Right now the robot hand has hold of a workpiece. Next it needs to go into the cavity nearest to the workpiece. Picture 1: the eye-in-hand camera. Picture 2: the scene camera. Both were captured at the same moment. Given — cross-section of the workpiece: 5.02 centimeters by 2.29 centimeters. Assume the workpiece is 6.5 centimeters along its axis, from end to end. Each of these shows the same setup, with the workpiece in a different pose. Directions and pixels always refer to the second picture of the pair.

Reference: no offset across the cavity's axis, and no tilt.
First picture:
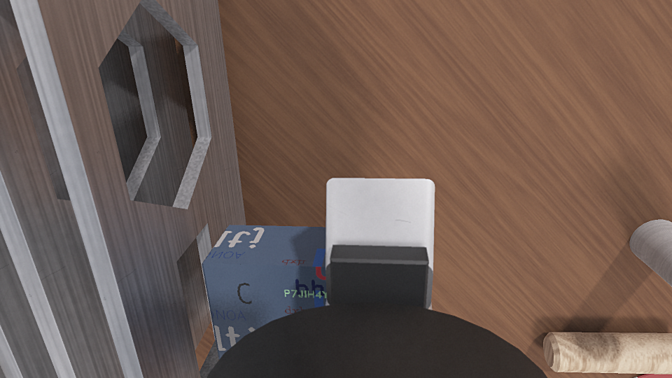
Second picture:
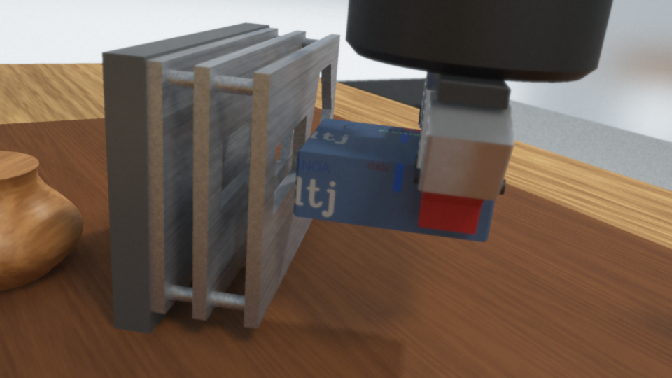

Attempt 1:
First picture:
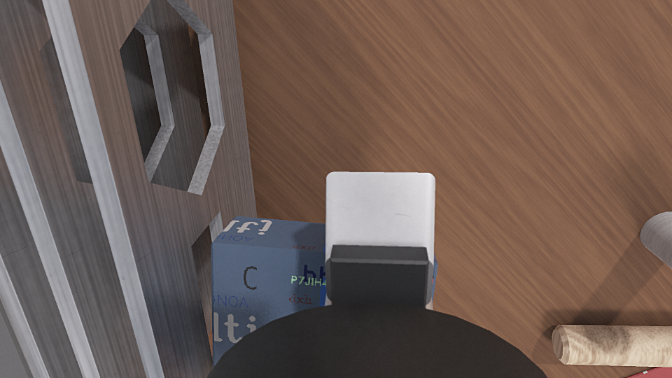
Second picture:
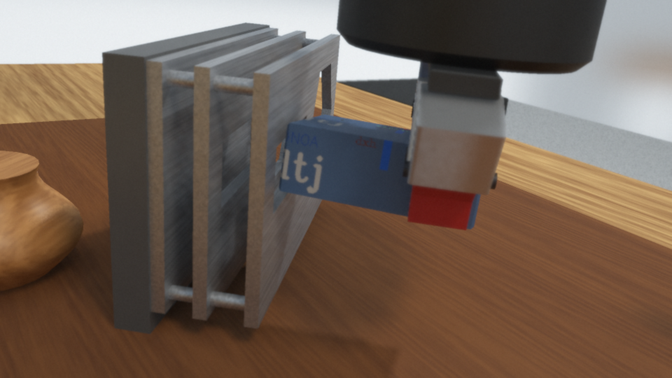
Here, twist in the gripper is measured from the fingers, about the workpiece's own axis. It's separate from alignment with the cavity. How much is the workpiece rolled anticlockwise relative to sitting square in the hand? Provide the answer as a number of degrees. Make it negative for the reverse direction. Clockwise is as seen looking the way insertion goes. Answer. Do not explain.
-8.0

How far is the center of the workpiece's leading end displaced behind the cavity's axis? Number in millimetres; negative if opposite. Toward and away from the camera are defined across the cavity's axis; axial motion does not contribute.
-0.3

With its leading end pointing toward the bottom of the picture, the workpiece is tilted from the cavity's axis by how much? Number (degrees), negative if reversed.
-3.4

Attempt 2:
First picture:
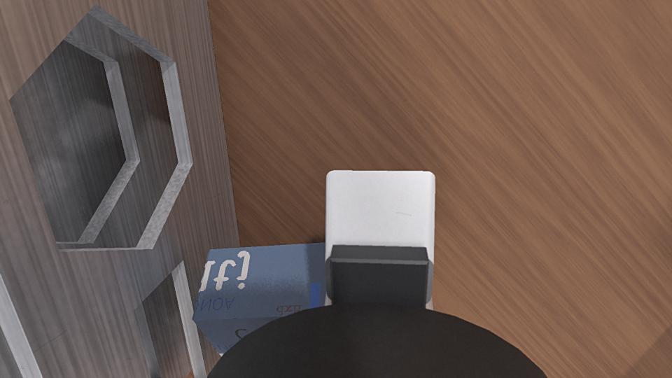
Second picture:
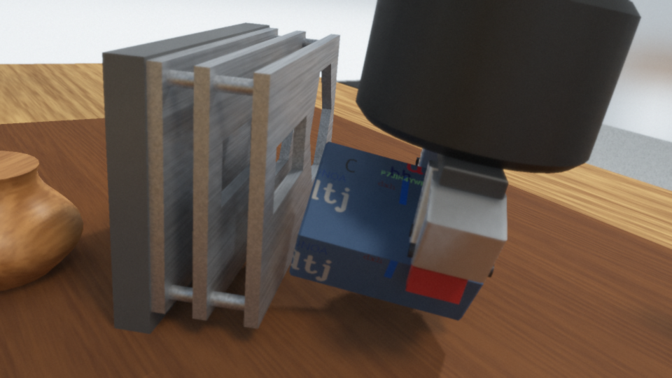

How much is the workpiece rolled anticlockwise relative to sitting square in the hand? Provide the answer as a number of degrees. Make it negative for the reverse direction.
24.2

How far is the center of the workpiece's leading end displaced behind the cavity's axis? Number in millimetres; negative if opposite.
5.0

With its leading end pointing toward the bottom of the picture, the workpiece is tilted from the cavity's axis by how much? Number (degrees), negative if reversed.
-7.8

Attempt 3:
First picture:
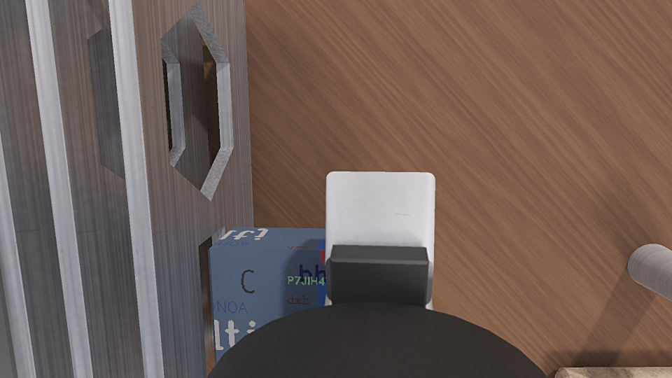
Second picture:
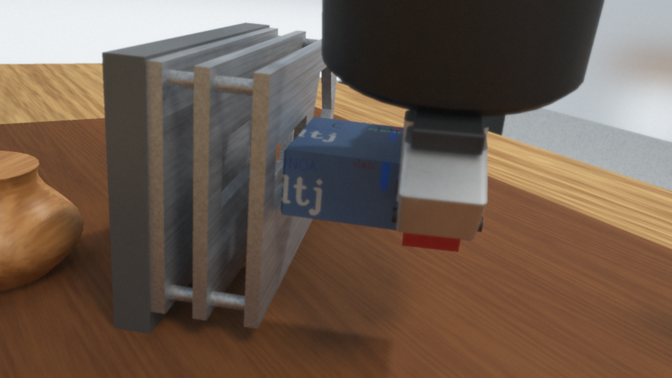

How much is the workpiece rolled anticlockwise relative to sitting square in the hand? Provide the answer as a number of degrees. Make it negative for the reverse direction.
-13.1

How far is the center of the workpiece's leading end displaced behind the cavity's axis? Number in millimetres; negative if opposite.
-0.3

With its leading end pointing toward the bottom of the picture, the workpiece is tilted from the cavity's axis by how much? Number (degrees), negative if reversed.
-0.1

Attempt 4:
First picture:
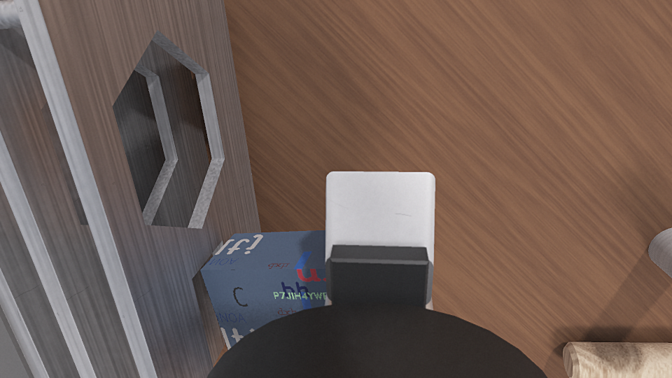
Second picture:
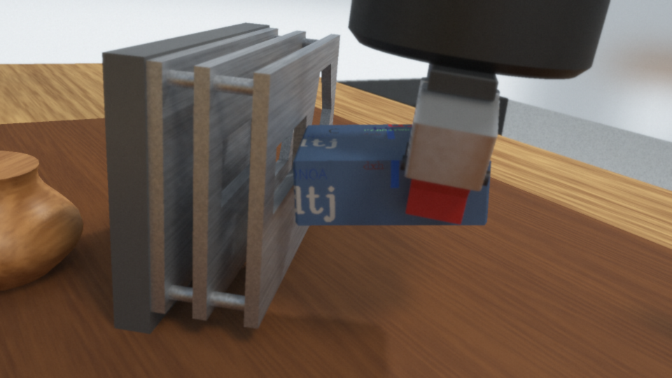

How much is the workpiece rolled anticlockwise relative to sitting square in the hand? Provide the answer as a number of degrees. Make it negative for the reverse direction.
0.7

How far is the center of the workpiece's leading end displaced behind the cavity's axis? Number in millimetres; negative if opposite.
2.2

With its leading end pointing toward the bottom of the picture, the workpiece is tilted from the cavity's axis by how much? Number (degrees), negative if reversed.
7.6
